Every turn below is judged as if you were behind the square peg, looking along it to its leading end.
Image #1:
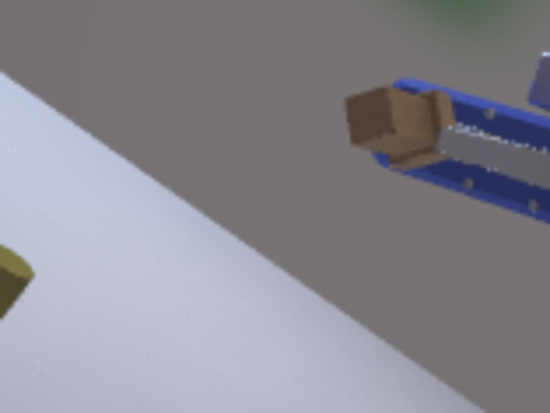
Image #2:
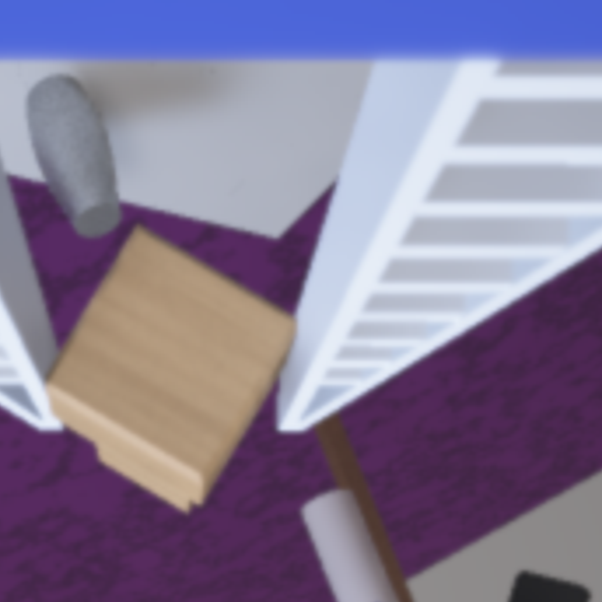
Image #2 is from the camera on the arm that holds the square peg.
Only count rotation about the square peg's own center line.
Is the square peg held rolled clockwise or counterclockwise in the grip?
clockwise
